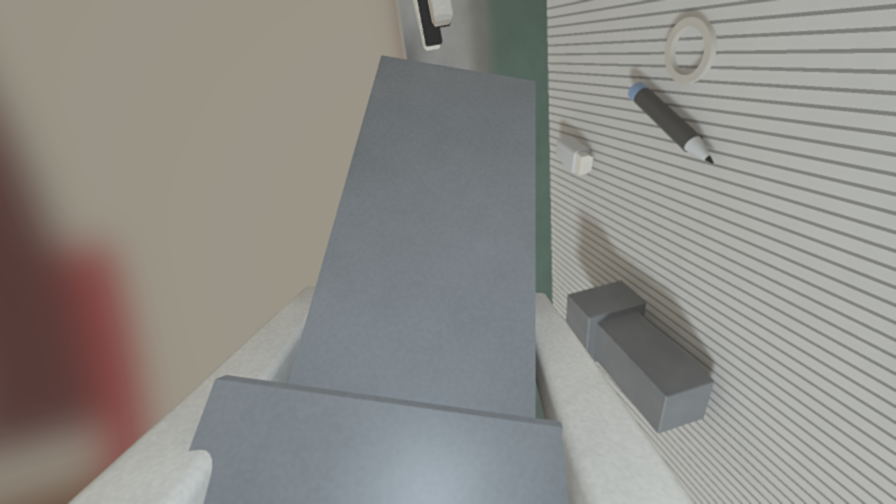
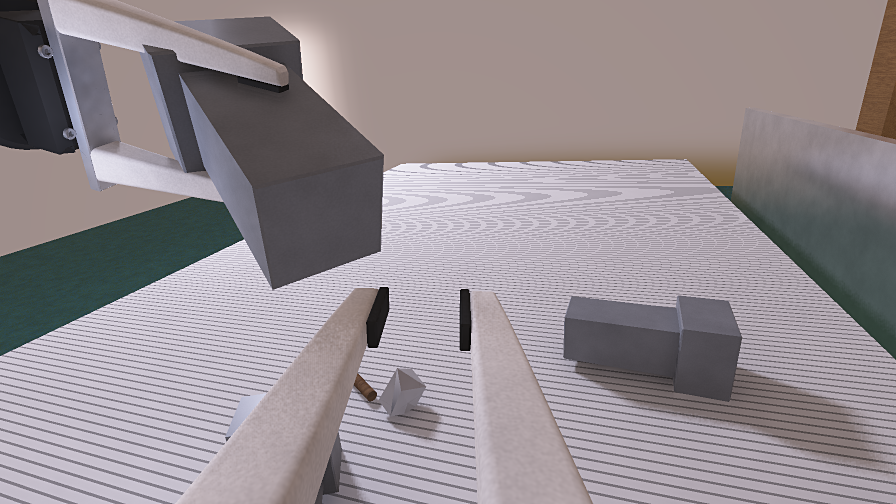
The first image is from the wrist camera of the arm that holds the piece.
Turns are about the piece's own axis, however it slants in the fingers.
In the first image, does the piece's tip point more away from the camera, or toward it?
away

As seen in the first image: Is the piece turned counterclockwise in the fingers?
no
